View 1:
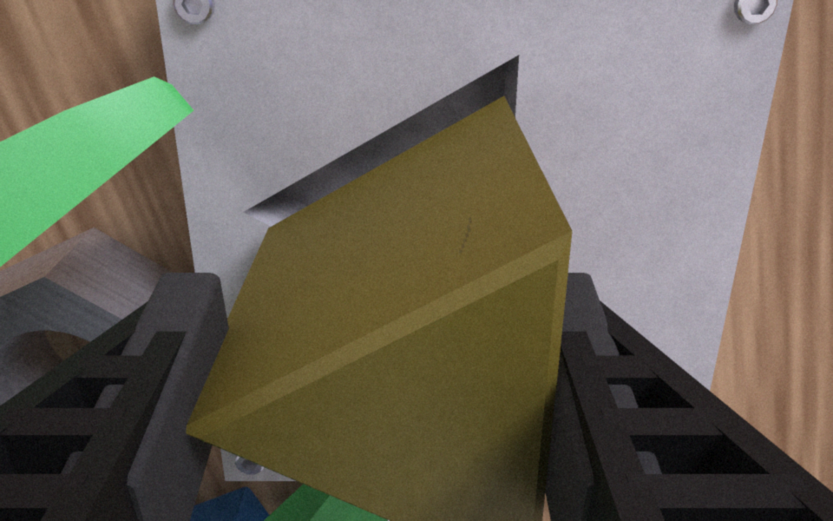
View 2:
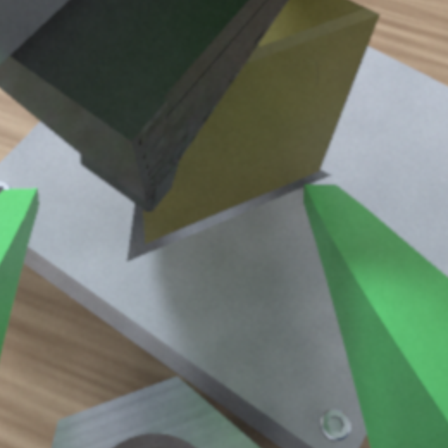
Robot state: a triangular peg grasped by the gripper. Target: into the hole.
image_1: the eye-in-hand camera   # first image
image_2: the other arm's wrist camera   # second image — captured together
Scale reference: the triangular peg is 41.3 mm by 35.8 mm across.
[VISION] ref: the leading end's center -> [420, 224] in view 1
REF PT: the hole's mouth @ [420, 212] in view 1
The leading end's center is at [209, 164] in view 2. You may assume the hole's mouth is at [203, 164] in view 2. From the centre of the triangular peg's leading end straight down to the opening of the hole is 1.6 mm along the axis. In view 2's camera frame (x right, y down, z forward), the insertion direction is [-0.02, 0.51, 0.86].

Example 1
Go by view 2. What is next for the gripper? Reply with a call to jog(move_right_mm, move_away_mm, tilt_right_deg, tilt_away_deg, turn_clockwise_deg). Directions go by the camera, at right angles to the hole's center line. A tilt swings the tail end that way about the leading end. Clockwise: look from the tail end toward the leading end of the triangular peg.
jog(-1.3, 0.7, 0, 0, 0)
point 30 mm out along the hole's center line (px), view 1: [423, 303]
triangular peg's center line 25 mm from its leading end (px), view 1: [423, 301]
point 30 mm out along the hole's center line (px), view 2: [211, 83]
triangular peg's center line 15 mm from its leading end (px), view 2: [213, 126]
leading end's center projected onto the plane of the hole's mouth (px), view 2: [209, 168]
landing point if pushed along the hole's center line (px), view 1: [420, 220]
